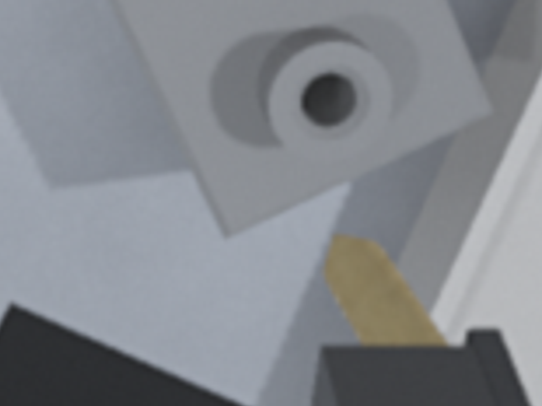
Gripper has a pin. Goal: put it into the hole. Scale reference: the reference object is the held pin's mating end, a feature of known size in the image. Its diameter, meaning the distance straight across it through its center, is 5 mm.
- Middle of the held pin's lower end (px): (336, 237)
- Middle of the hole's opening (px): (330, 102)
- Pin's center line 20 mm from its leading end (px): (394, 328)
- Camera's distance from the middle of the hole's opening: 19.0 cm
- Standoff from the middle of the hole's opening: 44.2 mm
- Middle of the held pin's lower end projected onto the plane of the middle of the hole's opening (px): (250, 102)
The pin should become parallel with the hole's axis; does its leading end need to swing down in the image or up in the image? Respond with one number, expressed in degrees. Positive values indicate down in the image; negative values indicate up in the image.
0
